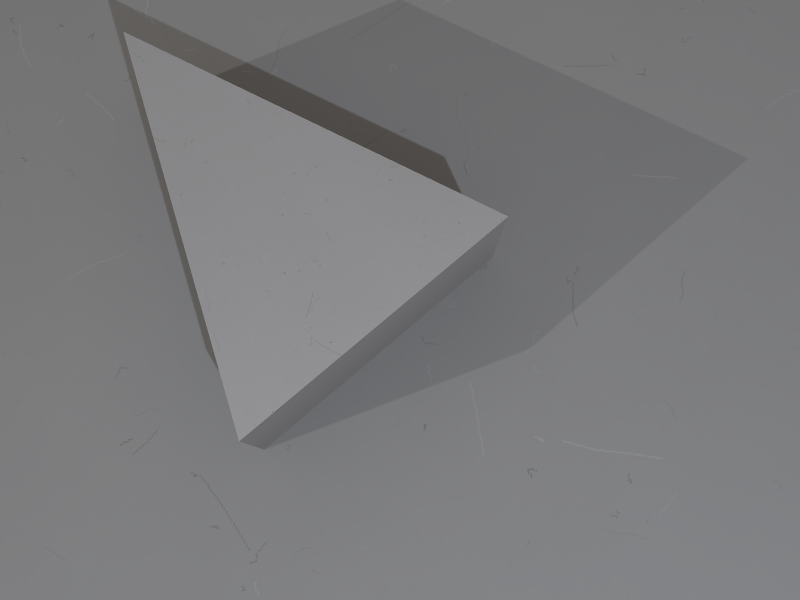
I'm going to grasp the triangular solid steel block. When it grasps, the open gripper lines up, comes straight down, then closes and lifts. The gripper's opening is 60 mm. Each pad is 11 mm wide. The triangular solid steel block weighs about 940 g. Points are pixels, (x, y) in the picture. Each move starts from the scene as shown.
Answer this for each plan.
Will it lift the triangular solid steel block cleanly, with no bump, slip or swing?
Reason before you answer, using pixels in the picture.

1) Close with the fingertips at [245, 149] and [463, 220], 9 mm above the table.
Way in: a finger hits the triangular solid steel block at [210, 122].
Answer: No.

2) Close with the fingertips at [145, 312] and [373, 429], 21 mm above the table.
Way in: clear.
The fingers overlap it by 12 mm from their tips.
They meet a corner or a slope.
That's too steep for friction to hold.
Answer: No.
